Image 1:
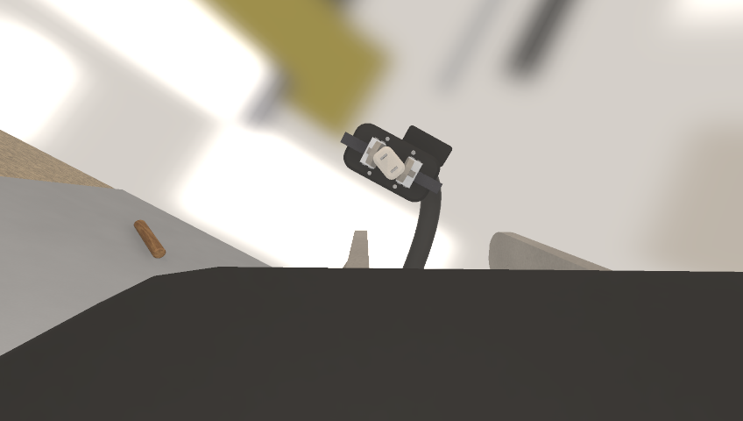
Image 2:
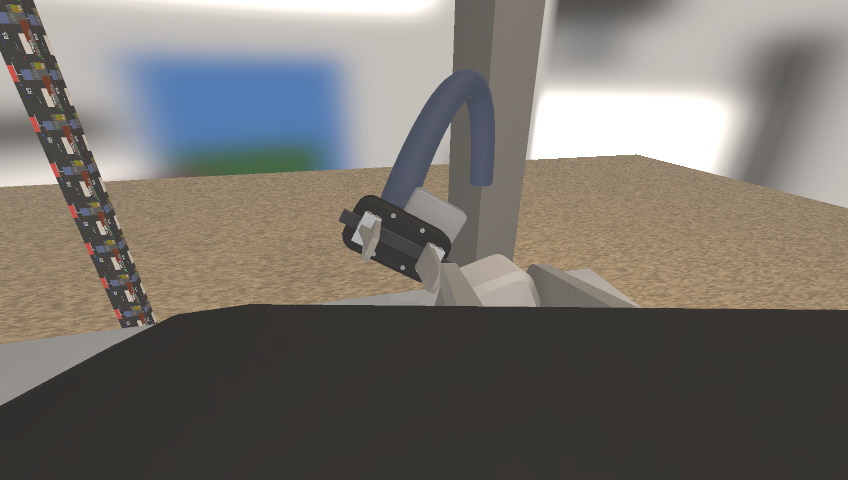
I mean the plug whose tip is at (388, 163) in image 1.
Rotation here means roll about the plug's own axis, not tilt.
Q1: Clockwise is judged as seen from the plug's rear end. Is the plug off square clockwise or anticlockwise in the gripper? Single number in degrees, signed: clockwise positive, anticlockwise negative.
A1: -22
